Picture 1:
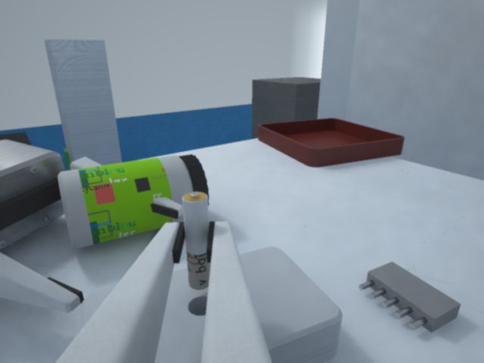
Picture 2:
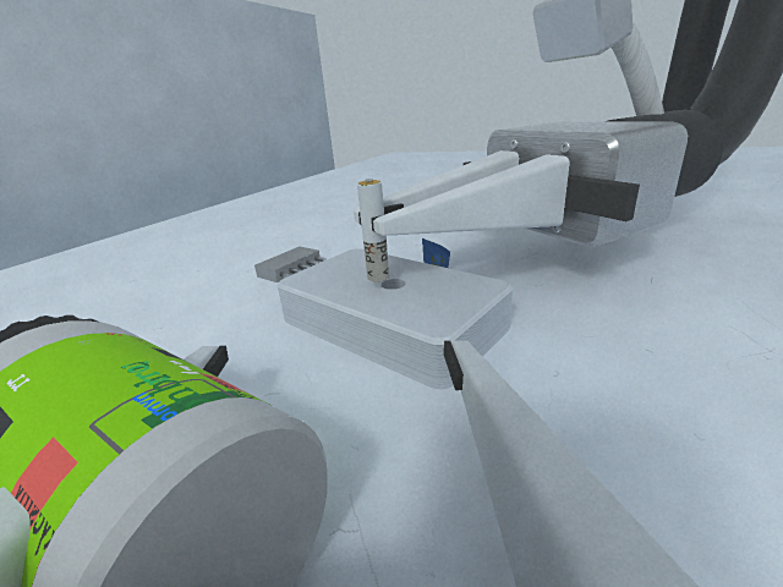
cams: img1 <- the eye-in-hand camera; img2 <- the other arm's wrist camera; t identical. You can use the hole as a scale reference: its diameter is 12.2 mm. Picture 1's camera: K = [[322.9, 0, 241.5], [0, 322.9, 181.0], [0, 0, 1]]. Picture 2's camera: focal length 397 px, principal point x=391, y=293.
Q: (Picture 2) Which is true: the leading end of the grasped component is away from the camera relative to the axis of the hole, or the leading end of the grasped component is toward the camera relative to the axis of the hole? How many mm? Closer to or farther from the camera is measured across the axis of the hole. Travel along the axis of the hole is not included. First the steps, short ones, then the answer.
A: Picture 2: tip at x=378, y=277, hole at x=393, y=284
Picture 1: tip at x=200, y=282, hole at x=201, y=305
Let g be the gap along the axis, d the offset away from picture 2's camera, and s the offset to the right in picture 2
s ≈ -6.8 mm
In picture 2 it looks 3.5 mm out along the axis: 0.91 g + 0.42 d + 0.01 s = 3.5
In picture 1 it looks -0.1 mm across the axis (right is positive): 0.84 d - 0.54 s = -0.1
Solving: g = 6.0 mm, d = -4.5 mm
Final answer: toward, 4.5 mm
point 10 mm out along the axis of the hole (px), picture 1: x=200, y=287
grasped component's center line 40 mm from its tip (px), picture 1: x=195, y=205
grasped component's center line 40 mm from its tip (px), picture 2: x=370, y=191
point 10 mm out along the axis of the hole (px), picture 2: x=391, y=264
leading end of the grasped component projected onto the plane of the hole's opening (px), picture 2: x=379, y=289
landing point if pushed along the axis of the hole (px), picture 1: x=200, y=293
